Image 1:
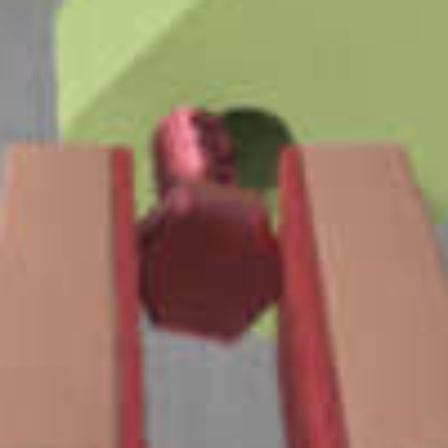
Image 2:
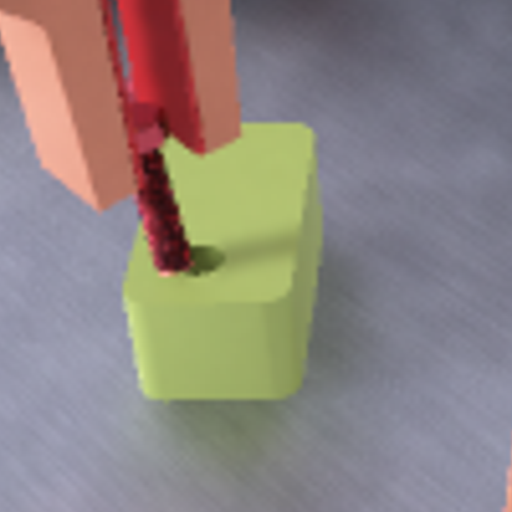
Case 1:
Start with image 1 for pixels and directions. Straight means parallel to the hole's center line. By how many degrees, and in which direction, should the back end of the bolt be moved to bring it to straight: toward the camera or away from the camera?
10°, away from the camera
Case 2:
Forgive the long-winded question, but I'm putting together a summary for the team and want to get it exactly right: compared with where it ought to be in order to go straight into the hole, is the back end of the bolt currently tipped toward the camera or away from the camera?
Toward
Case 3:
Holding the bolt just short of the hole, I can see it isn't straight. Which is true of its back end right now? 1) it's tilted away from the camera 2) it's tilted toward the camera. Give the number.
2
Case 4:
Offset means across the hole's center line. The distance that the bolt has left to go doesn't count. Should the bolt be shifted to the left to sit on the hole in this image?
No
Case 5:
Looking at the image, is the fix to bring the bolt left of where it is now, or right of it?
The fix is to bring it right.
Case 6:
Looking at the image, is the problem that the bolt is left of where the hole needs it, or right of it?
It's left of it.
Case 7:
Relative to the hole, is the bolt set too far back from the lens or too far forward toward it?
Too far forward toward the lens, 1.7 mm.
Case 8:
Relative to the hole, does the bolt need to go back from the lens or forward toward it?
Back from the lens, 1.7 mm.
